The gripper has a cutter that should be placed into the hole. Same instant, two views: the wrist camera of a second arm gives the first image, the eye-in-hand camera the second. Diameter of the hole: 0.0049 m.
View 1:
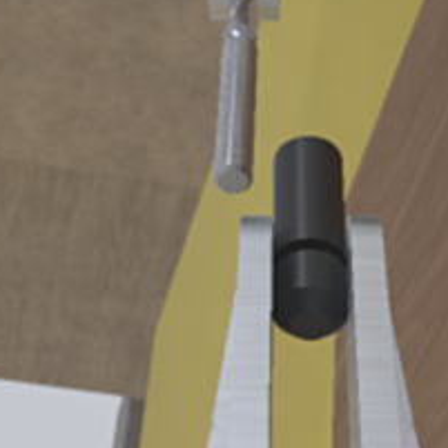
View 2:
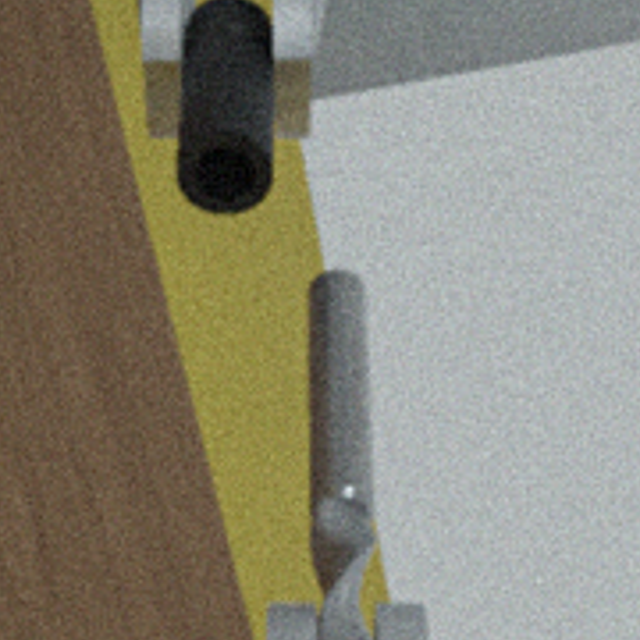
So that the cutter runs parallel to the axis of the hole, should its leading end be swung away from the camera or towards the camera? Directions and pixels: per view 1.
Away
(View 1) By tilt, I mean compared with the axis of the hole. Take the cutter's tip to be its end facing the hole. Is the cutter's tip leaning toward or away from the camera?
It's leaning toward the camera.
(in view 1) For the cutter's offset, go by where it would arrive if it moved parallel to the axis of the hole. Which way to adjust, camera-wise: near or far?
Near.
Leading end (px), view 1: (233, 181)
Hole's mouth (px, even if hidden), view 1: (308, 161)
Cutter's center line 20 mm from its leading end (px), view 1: (238, 78)
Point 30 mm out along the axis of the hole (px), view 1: (305, 3)
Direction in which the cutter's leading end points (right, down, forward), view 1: [-0.01, 0.59, -0.81]
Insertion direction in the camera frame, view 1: [0.00, 0.61, -0.79]
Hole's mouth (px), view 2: (224, 174)
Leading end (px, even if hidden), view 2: (337, 289)
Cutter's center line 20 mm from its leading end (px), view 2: (341, 455)
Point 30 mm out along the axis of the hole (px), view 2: (217, 410)
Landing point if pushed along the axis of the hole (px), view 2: (336, 253)
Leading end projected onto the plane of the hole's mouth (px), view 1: (231, 211)
